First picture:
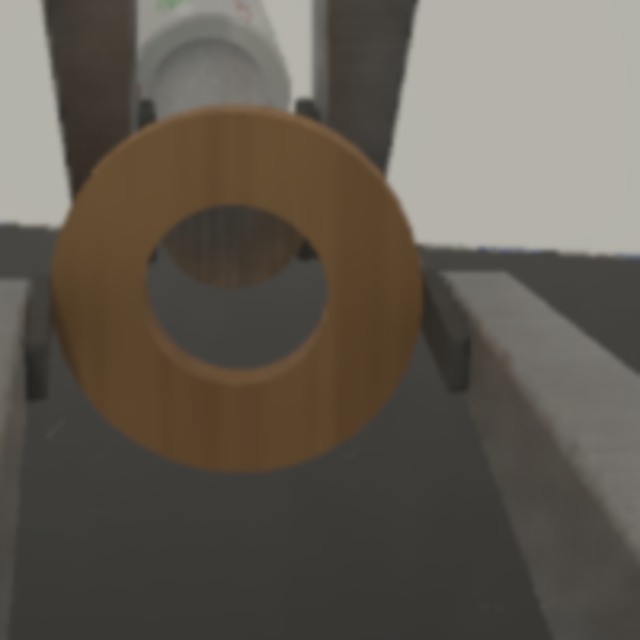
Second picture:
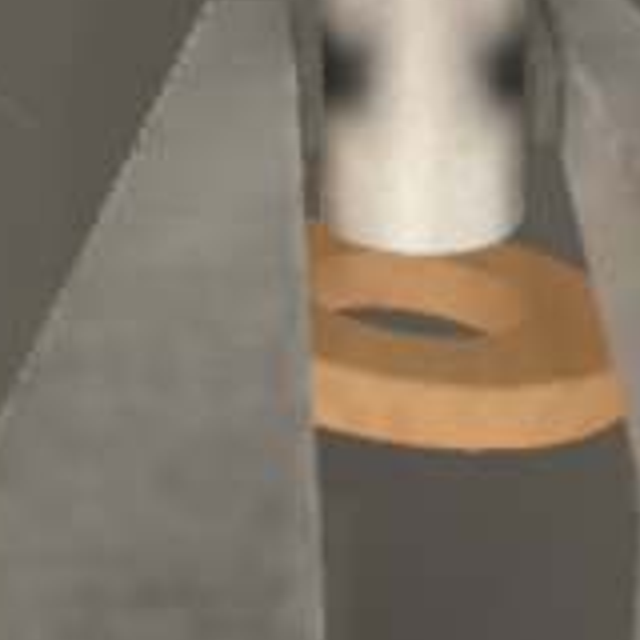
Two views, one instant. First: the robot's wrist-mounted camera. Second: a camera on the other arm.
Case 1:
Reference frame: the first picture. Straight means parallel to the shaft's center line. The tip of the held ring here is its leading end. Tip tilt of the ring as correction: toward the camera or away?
As correction, the tip should be tilted 7° toward the camera.
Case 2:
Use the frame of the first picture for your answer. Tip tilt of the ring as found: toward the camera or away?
As found, the tip is tilted 7° away from the camera.
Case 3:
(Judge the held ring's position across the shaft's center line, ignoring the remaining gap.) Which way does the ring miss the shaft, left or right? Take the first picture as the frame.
left
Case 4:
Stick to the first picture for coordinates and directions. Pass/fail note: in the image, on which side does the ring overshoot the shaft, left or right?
Left
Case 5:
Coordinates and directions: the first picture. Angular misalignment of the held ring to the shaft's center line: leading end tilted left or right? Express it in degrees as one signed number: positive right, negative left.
6
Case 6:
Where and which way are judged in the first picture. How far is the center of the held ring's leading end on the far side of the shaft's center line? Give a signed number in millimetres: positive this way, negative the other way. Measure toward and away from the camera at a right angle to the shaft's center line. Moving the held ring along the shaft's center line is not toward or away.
3.5
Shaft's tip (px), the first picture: (233,219)
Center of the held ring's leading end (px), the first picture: (237,282)
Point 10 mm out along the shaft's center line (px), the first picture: (240,253)
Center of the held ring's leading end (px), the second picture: (414,293)
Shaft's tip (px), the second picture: (420,211)
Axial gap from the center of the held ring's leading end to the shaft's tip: 8.5 mm
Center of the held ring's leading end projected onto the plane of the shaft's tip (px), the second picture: (415,192)
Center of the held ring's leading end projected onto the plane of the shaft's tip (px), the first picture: (232,252)
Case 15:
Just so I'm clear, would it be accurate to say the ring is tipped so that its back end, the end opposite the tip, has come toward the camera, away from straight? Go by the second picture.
Yes
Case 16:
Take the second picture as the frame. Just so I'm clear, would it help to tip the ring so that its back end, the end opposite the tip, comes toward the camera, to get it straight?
No
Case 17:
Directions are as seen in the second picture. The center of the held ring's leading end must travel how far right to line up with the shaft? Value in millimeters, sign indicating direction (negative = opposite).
0.4
